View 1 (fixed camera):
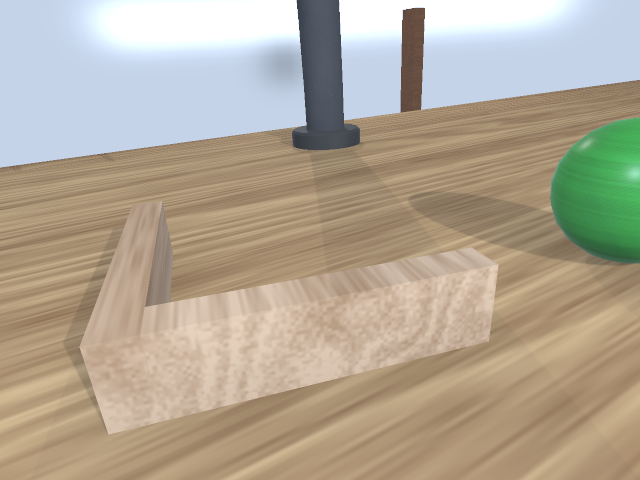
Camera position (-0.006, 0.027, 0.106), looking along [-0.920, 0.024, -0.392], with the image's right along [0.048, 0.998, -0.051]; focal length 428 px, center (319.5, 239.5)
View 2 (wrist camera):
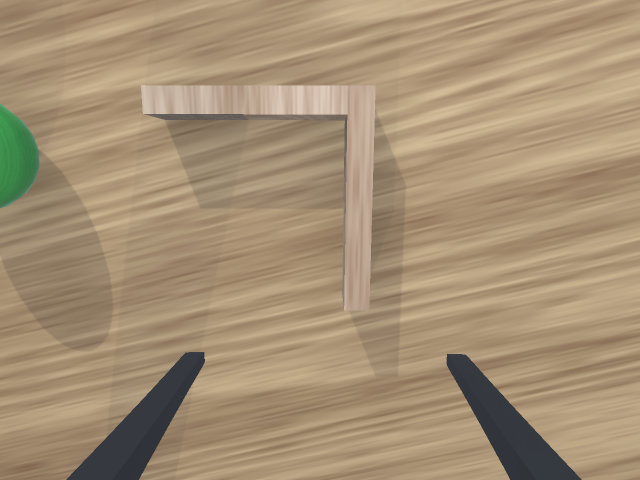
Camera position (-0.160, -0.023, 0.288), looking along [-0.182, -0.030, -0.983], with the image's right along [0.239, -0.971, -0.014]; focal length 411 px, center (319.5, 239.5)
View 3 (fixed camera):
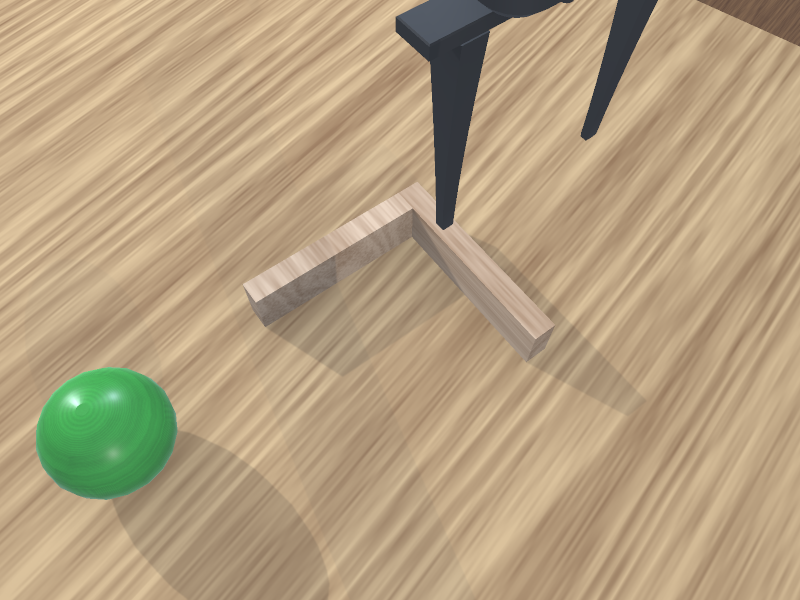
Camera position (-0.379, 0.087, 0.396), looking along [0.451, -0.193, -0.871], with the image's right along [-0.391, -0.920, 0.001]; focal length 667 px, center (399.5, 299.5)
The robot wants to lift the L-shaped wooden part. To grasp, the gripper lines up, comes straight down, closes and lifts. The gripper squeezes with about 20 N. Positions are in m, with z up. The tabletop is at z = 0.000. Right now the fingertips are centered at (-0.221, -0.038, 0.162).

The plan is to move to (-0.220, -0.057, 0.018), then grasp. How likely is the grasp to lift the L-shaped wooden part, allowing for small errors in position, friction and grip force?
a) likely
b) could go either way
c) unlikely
a

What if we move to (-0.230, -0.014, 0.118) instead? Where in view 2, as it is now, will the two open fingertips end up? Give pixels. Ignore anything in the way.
(175, 315) and (357, 316)

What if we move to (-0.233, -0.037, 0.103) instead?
(232, 322) and (399, 323)
